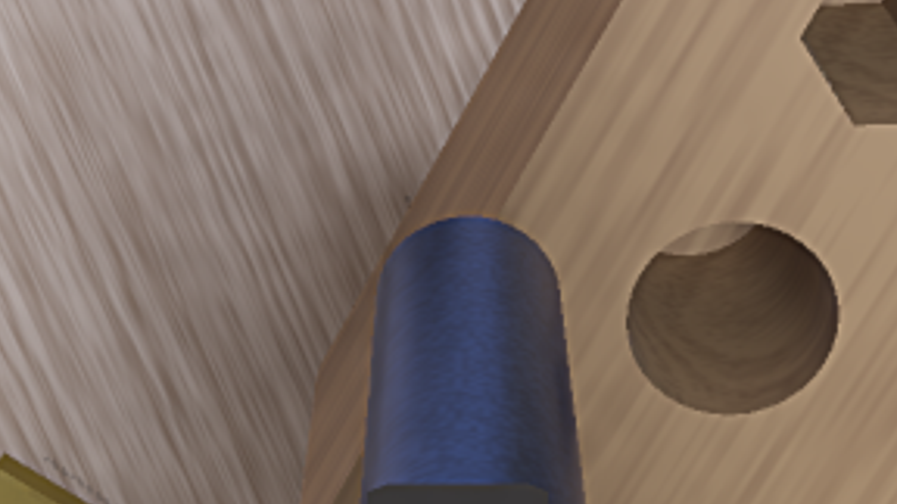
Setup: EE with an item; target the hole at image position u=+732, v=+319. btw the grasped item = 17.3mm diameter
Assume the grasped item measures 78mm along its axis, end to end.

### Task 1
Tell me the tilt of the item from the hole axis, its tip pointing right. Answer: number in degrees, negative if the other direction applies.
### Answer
0
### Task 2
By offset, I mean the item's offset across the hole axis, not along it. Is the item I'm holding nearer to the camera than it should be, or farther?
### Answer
It's nearer than it should be.
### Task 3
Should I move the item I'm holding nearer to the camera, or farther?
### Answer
I should move it farther.
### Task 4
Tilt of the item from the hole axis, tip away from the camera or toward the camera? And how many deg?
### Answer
0°
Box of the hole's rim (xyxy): [627, 222, 838, 414]
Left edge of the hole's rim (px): [627, 336]
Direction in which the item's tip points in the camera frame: [-0.01, -0.28, 0.96]
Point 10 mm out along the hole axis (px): [747, 367]
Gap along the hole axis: 13.0 mm
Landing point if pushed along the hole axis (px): [467, 242]
